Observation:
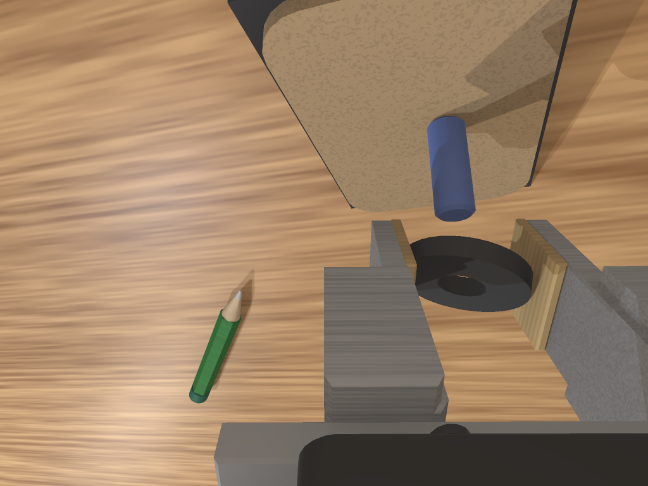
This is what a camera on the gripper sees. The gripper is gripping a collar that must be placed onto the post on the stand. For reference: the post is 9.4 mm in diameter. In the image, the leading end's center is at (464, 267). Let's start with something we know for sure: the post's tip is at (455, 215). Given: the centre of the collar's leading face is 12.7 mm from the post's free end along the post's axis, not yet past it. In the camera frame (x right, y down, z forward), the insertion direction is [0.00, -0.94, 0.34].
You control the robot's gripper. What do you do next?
Tilt the collar's back end 13.7° right and 10.6° to the far side, pivoting on its leading end. Move the collar 1 mm left. Then push it straight on.
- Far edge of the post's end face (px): (456, 221)
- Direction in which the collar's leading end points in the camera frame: [0.28, -0.86, 0.42]
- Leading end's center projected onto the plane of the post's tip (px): (458, 215)
